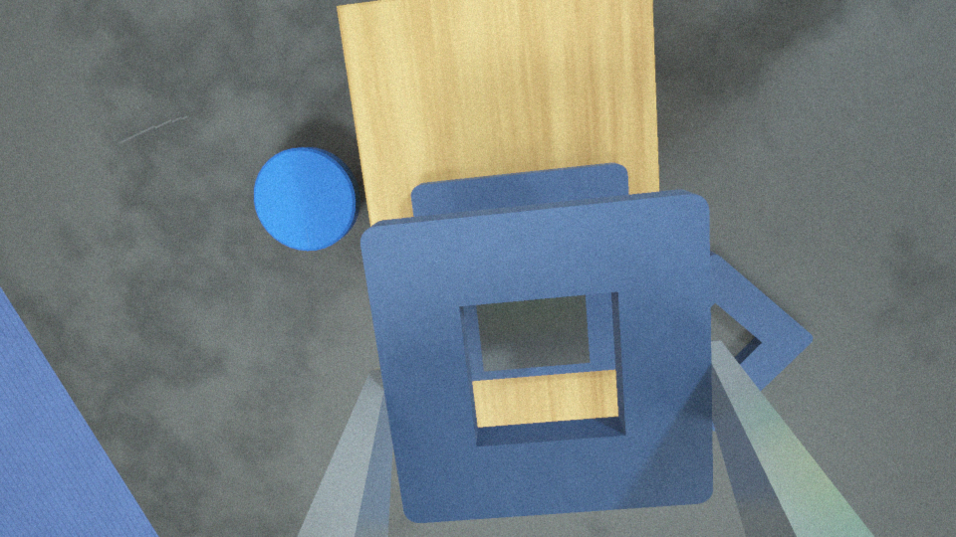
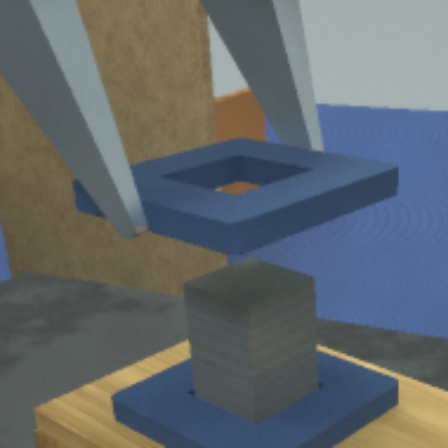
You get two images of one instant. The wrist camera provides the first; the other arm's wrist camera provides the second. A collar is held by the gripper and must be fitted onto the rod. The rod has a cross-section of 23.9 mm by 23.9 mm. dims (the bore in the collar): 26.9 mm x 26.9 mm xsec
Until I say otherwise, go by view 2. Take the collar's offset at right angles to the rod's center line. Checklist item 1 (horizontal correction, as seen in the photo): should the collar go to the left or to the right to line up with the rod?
Right

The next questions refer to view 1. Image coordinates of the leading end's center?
x=541, y=356

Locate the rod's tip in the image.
x=531, y=317

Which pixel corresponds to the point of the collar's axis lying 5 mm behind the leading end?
x=543, y=367

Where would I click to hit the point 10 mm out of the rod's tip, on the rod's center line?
x=534, y=332

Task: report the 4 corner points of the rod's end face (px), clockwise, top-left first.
x=472, y=269, x=582, y=259, x=590, y=362, x=483, y=371

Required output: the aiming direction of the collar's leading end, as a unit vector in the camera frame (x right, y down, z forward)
[0.04, -0.24, 0.97]

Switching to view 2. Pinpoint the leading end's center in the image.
x=239, y=201

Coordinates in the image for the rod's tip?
x=249, y=279

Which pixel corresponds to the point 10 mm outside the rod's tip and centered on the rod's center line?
x=246, y=242

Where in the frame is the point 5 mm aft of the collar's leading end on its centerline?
x=237, y=181

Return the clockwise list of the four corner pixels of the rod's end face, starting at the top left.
x=182, y=282, x=249, y=257, x=314, y=276, x=248, y=305

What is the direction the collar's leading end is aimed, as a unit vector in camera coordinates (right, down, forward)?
[0.03, 0.89, 0.45]

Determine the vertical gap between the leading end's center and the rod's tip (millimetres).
21 mm

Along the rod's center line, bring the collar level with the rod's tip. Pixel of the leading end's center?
x=244, y=279

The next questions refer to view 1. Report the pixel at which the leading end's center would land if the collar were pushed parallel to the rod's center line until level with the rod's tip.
x=536, y=320
